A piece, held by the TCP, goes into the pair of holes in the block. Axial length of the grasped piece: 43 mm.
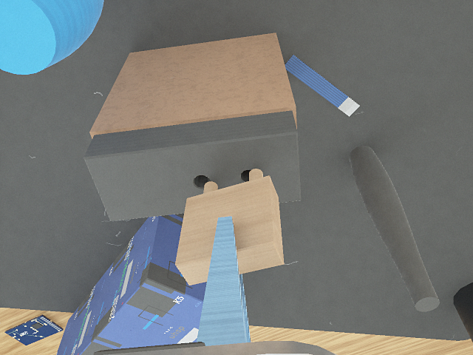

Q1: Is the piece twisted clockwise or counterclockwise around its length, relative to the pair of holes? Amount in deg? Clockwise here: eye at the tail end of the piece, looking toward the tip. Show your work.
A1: Across its tip, its midline runs from (205, 187) to (262, 171)
Matched to the pair of holes, that would run from (203, 182) to (263, 176)
So it's rolled about 13° counterclockwise
Answer: Counterclockwise, 13°
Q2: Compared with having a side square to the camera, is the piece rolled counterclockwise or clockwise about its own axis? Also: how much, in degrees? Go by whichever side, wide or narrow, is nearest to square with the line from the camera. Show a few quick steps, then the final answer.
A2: Across its tip, its midline runs from (205, 187) to (262, 171)
Square to the camera, that would run from (202, 178) to (263, 181)
So it's rolled about 23° counterclockwise
Answer: Counterclockwise, 23°
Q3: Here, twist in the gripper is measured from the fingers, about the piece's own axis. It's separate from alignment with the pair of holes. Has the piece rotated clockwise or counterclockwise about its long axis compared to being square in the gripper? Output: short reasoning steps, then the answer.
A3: Across its tip, its midline runs from (205, 187) to (262, 171)
Square in the fingers, that would run from (203, 182) to (263, 176)
So it's rolled about 13° counterclockwise
Answer: Counterclockwise
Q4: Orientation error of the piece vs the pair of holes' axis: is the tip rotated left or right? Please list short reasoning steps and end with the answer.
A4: Tip at (233, 179)
10 mm back along its center line: (232, 196)
If it were straight, that would be at (233, 196)
The difference has a component of 1.0 px left
At about 2.73 px/mm, that's 1.0 / 2.73 = 0.4 mm
Its tail end leans asin(0.4 / 10) = 2° that way, so its tip points right
Answer: Right
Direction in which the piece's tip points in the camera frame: [0.03, -0.61, 0.79]
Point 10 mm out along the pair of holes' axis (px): (224, 195)
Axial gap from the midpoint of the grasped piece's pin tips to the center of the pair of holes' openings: 0.9 mm
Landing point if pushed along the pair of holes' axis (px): (233, 178)
